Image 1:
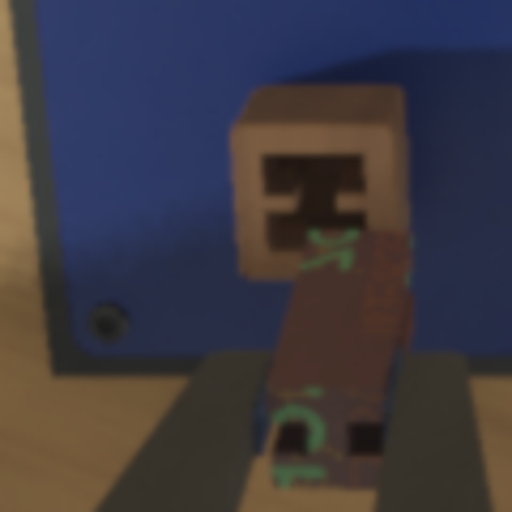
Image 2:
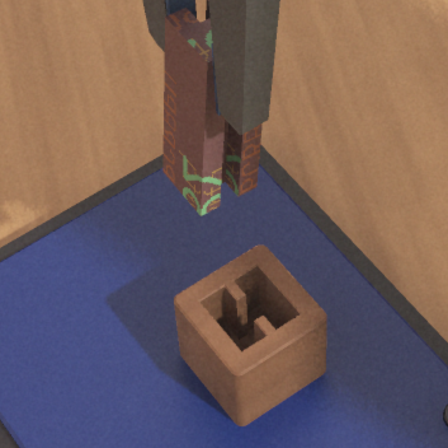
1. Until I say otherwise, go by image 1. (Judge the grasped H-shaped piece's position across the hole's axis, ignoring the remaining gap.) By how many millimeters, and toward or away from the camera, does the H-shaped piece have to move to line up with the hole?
3.5 mm away from the camera.

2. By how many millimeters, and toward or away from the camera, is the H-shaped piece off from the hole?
3.5 mm toward the camera.

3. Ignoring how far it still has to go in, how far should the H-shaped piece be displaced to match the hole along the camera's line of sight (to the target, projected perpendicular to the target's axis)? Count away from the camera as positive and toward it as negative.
+3.5 mm

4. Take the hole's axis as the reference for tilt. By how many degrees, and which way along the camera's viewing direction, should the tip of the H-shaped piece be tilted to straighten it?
5° away from the camera

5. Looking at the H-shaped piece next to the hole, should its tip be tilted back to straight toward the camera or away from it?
Its tip should be tilted back away from the camera.

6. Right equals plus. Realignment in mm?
-7.4 mm

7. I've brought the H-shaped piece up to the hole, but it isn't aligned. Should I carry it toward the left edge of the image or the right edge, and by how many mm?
The left edge, 7.4 mm

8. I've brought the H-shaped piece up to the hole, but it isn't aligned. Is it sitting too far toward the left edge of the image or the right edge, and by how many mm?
The right edge, 7.4 mm
